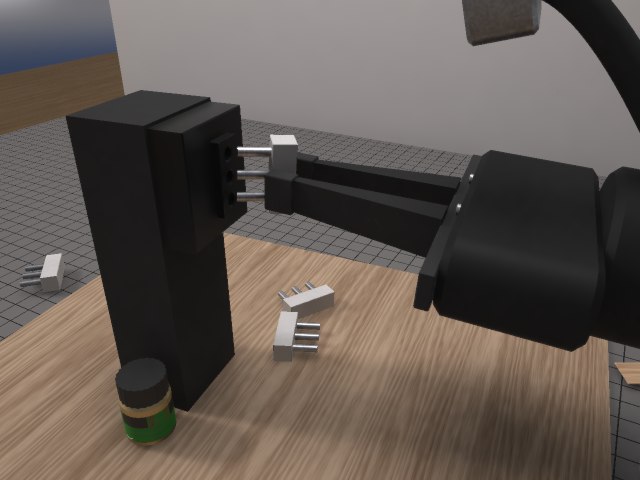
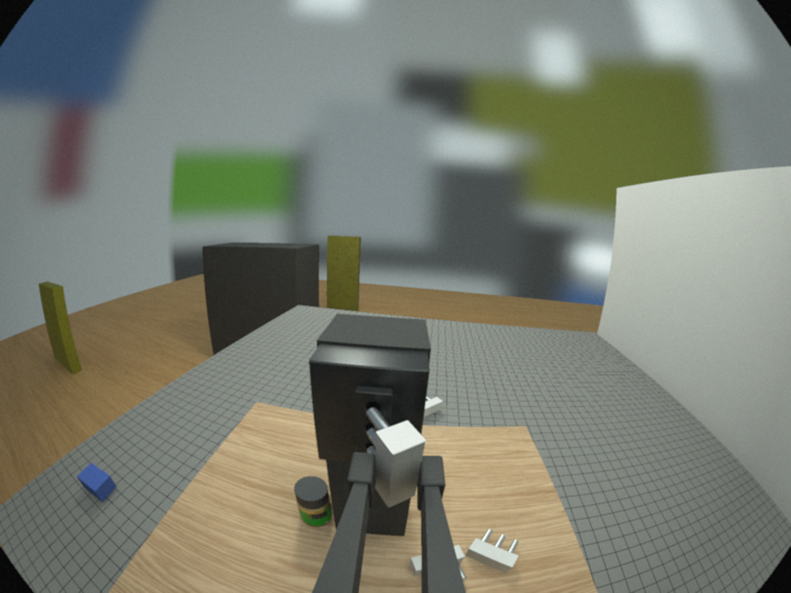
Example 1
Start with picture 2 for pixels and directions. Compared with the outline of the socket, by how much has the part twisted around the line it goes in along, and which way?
Anticlockwise, 2°.
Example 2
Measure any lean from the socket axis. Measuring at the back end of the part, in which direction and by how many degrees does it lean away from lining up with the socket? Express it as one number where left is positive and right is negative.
-33°
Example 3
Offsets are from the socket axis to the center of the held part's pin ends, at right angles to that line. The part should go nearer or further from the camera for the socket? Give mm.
Further, 1.8 mm.
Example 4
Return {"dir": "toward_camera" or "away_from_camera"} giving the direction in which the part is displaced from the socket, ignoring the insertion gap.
{"dir": "toward_camera"}
